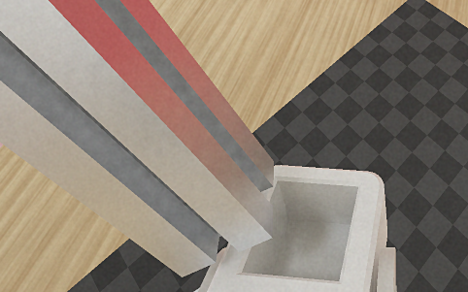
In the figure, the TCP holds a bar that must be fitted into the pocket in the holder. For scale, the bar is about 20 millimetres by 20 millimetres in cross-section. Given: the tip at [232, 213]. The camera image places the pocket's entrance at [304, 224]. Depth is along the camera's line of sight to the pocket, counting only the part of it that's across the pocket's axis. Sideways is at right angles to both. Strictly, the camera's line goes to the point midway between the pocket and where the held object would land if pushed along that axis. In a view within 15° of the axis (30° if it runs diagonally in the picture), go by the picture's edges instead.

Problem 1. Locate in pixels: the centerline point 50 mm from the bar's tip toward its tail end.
[83, 63]
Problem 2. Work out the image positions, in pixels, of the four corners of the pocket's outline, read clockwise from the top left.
[276, 178], [358, 184], [338, 279], [240, 270]
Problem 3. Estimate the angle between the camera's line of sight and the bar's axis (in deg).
45 degrees
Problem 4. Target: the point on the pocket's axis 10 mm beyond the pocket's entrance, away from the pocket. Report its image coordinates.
[298, 200]
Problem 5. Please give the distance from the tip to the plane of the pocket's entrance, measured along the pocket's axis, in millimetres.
4.9 mm
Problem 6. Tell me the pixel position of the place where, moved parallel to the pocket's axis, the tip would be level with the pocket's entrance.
[237, 224]
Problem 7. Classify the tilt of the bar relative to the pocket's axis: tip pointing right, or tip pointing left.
right
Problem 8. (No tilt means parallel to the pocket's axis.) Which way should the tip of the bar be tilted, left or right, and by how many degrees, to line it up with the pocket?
Left, 13 degrees
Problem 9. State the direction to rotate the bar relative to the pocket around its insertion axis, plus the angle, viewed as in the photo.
clockwise, 21°
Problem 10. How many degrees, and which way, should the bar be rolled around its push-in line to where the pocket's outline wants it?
21° clockwise.
